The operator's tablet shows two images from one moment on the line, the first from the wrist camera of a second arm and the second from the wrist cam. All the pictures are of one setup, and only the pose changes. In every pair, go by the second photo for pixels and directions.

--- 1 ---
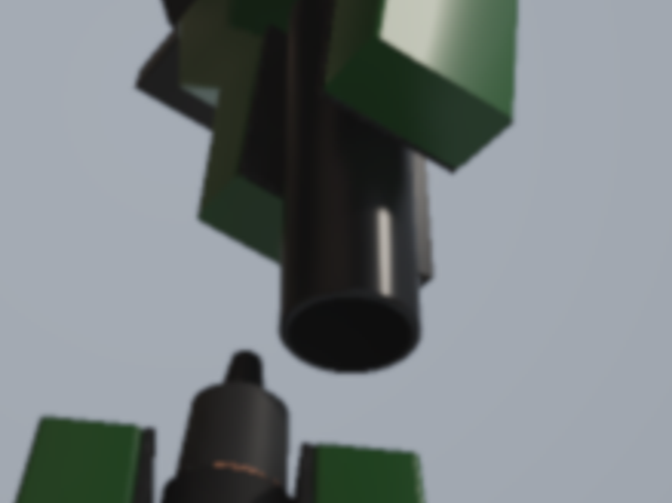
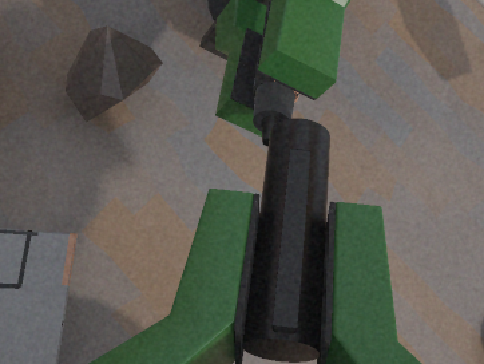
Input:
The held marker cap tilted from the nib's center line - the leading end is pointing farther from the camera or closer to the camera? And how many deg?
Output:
4.1° closer
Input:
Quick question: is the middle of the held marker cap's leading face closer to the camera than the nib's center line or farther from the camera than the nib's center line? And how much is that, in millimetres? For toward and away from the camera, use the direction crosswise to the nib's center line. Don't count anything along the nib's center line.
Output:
7.4 mm closer
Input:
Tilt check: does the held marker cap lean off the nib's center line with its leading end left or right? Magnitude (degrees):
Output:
0.3° left
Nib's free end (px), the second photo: (268, 142)

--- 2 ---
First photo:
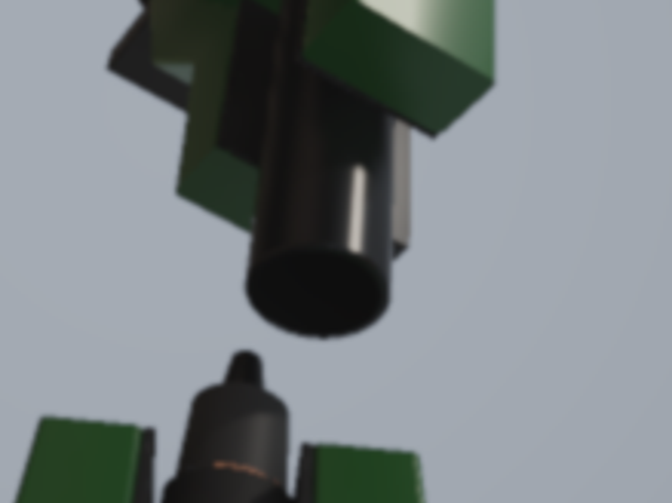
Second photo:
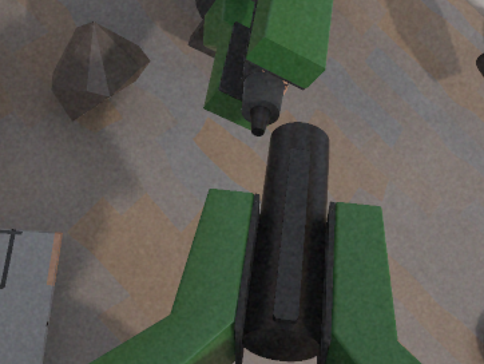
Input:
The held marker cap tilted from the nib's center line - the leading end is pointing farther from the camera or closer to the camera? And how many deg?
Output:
0.0°
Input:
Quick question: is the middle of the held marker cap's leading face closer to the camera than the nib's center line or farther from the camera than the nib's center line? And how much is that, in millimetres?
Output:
1.5 mm closer
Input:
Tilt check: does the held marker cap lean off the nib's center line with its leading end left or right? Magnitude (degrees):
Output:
1.0° right
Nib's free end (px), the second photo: (257, 132)

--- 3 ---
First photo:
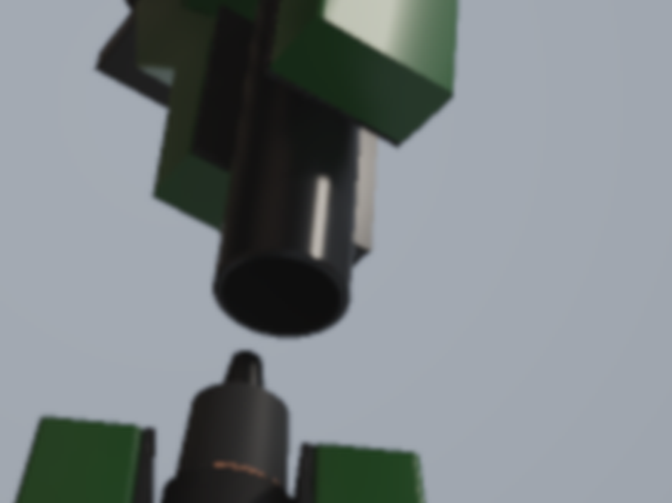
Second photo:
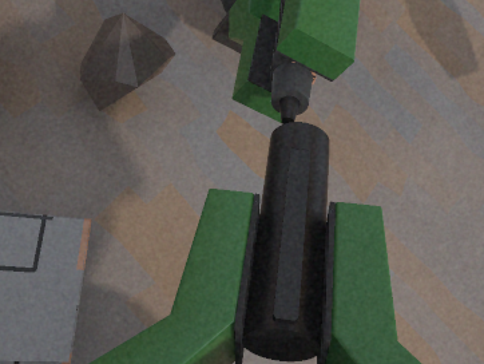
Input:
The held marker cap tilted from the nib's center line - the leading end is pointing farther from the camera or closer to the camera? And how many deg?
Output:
0.0°
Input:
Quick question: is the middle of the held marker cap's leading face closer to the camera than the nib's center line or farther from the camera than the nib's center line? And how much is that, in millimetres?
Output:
1.1 mm closer
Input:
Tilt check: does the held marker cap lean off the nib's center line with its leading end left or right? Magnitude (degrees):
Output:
0.0°
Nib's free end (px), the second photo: (287, 121)
